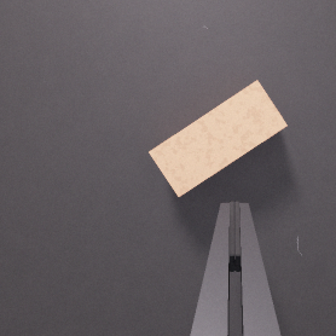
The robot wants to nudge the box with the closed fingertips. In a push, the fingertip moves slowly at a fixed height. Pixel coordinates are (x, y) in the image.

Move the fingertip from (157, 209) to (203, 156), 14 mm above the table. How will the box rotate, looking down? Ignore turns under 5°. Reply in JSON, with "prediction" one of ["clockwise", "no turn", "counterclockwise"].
{"prediction": "no turn"}
